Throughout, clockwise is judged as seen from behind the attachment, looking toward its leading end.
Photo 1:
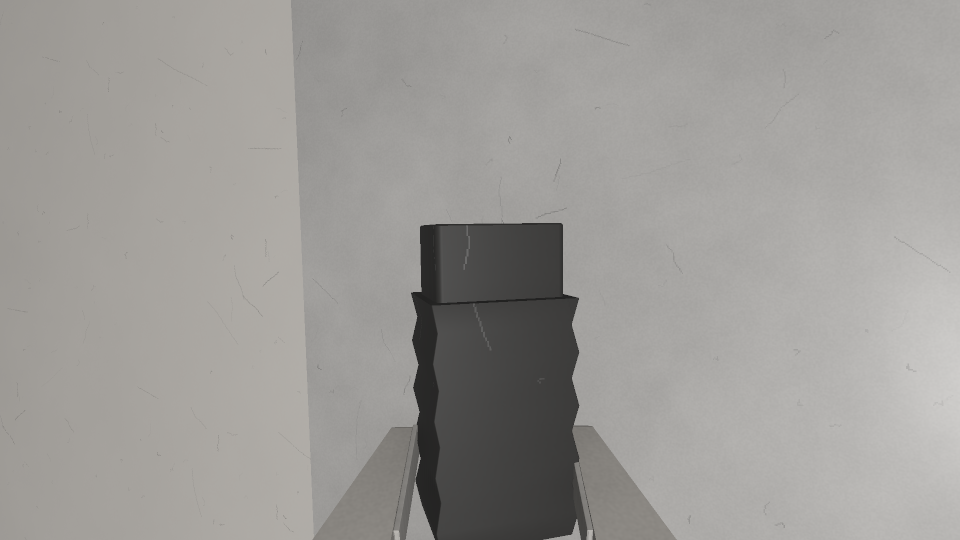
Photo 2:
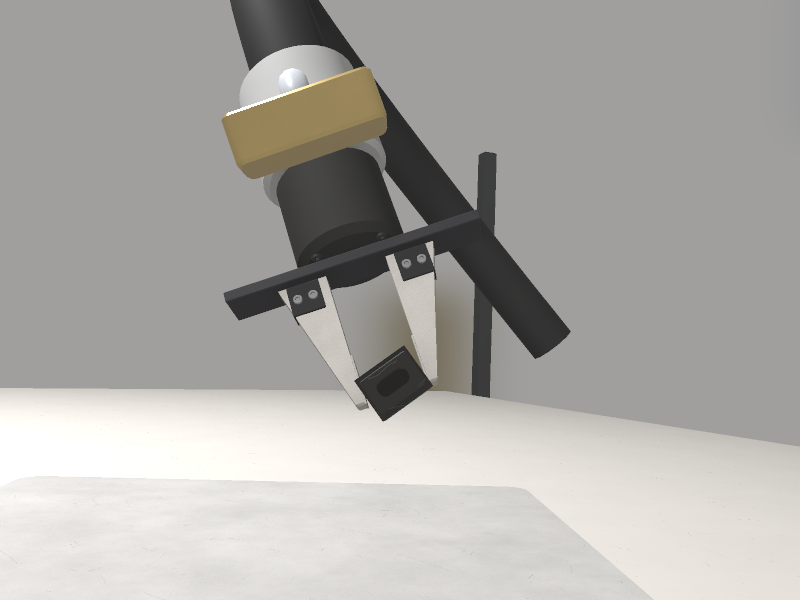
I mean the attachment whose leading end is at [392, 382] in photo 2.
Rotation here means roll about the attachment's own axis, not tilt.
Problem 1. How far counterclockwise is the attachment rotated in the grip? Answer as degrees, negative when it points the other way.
-17.2
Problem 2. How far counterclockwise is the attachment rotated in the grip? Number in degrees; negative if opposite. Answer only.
-17.2
